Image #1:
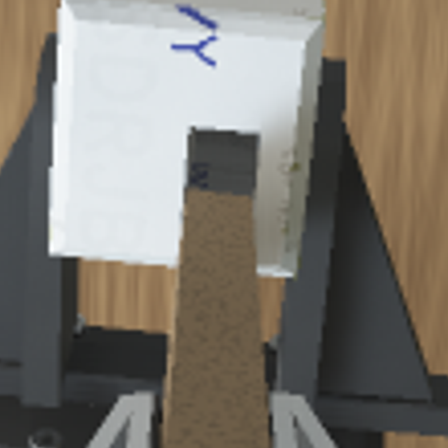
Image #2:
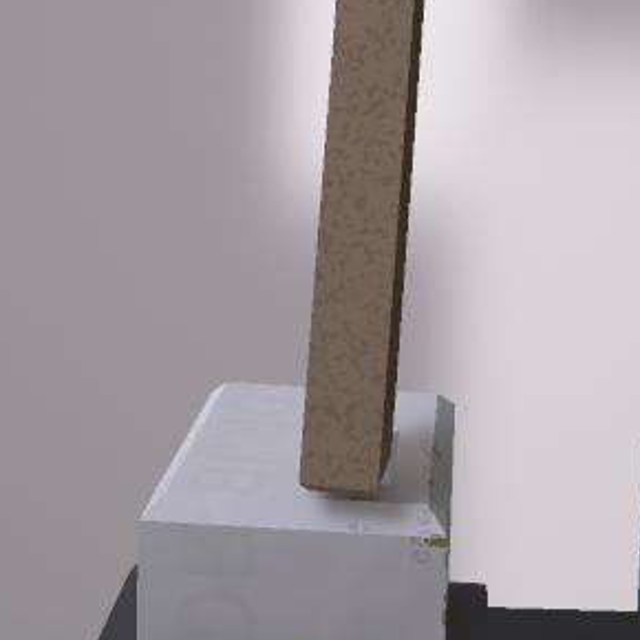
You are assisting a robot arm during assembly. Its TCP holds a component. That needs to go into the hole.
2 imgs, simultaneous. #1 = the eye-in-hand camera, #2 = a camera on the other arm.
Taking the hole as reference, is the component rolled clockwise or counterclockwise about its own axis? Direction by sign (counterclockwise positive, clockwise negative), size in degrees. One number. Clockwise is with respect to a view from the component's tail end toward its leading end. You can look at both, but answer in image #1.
-2

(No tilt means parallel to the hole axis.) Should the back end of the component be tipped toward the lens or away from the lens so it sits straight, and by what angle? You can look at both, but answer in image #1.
Away from the lens, 8°

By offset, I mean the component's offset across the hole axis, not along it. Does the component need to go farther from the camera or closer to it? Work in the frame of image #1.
Closer to the camera, by 7.4 mm.

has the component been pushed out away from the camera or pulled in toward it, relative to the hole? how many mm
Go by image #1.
pushed out away from the camera, 7.4 mm

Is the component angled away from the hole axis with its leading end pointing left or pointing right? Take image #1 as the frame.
left

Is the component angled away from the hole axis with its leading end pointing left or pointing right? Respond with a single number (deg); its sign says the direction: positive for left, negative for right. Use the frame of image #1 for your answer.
2
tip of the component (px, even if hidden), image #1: [212, 241]
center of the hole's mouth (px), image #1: [220, 182]
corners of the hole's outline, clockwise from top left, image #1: [188, 126], [261, 133], [250, 236], [180, 229]
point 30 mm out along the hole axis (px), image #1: [207, 291]
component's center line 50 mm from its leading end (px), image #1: [210, 392]
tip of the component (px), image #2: [346, 476]
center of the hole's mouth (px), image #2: [356, 454]
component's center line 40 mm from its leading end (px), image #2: [375, 93]
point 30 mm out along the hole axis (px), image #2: [364, 187]
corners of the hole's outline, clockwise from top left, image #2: [325, 427], [399, 431], [390, 484], [309, 480]
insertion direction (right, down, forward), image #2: [-0.03, 1.00, 0.09]
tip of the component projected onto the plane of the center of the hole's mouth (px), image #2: [346, 485]
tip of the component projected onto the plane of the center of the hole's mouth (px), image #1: [212, 238]
